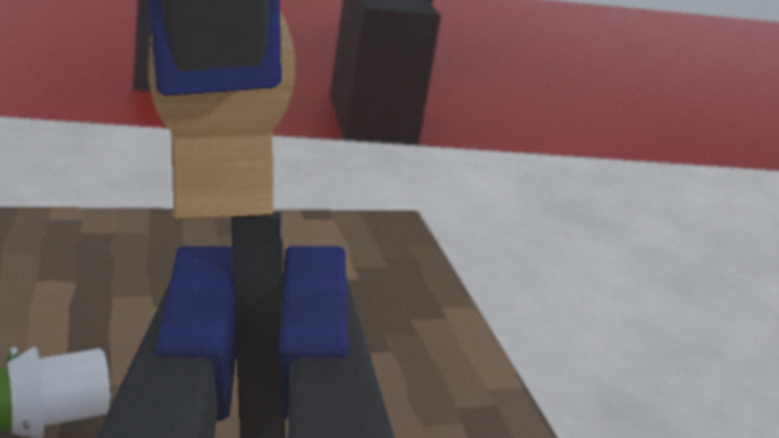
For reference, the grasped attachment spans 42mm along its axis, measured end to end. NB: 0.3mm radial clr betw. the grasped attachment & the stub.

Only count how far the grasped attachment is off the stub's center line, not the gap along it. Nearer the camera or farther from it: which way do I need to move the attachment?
Nearer the camera.

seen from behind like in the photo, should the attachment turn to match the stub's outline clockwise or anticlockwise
clockwise

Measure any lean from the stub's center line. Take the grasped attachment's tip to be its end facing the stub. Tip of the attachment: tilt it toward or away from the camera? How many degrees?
Away, 8°

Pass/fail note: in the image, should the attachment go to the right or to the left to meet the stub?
To the right

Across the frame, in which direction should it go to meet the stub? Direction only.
right

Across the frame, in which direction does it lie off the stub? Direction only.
left
